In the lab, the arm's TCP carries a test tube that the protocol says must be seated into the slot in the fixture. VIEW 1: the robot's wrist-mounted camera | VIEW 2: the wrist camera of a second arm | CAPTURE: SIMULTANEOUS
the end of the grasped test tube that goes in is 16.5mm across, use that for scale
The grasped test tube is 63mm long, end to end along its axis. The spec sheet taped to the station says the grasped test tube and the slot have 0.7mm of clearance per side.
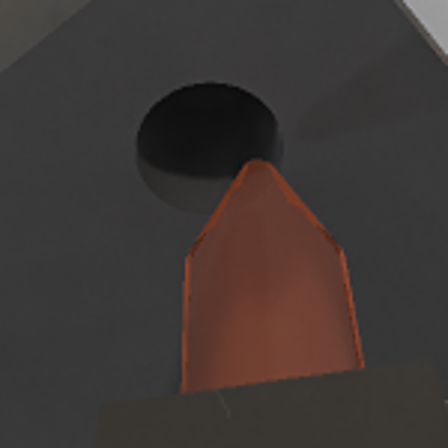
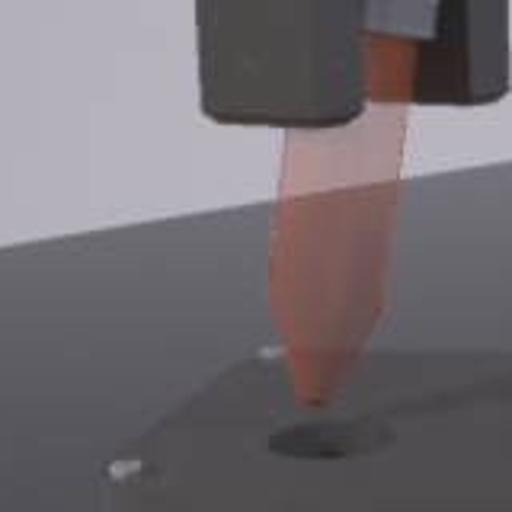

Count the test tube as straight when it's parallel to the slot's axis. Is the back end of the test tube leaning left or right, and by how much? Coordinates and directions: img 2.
Right, 10°
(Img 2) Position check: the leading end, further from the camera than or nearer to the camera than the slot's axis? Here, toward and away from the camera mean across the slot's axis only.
further
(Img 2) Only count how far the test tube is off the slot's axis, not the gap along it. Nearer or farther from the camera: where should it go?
nearer
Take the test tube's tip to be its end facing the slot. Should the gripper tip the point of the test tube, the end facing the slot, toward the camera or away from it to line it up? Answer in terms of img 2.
Away from it
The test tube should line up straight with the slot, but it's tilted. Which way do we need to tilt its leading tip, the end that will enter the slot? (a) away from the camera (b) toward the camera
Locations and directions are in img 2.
a
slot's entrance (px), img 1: x=209, y=150
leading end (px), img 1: x=258, y=173
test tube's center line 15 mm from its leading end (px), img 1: x=265, y=274
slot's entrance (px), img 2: x=331, y=439
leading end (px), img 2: x=312, y=403
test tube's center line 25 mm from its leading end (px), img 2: x=333, y=226
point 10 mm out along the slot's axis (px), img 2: x=326, y=368
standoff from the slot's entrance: 0.004 m
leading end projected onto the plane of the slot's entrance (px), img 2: x=314, y=429
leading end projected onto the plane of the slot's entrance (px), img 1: x=254, y=156
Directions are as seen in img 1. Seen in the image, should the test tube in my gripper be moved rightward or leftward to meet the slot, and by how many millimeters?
Leftward, 5 mm
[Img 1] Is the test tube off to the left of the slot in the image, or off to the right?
It's off to the right.
